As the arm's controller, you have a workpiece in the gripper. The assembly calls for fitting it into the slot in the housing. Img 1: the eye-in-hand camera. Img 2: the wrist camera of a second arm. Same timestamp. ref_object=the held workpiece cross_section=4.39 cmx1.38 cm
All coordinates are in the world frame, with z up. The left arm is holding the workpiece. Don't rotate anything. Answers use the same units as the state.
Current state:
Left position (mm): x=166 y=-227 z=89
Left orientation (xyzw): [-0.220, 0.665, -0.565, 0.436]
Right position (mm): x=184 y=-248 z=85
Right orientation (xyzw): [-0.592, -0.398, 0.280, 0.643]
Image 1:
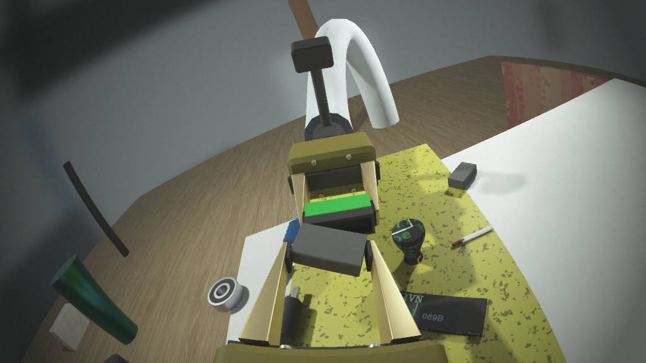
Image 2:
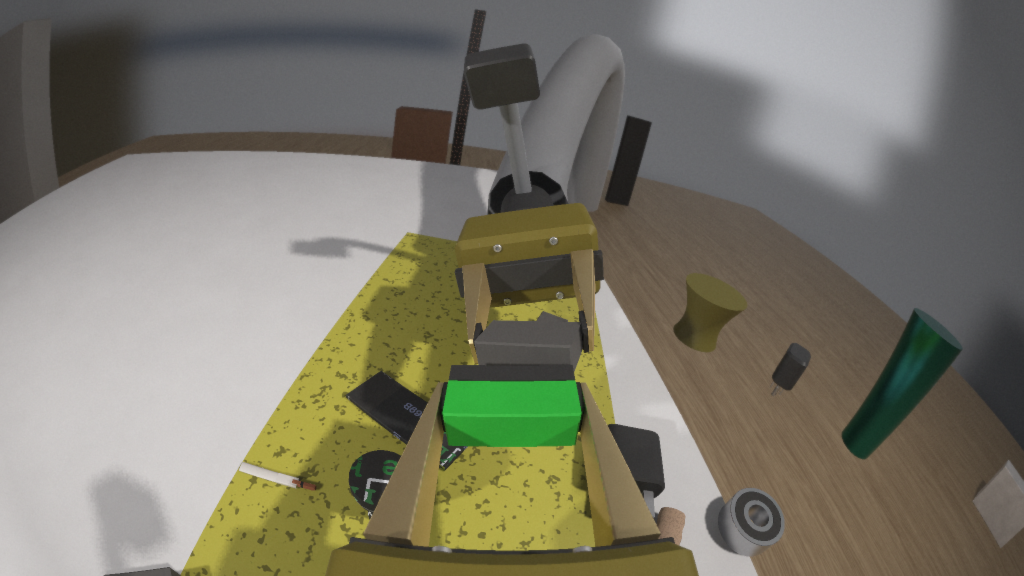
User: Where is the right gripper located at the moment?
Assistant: x=184 y=-248 z=85
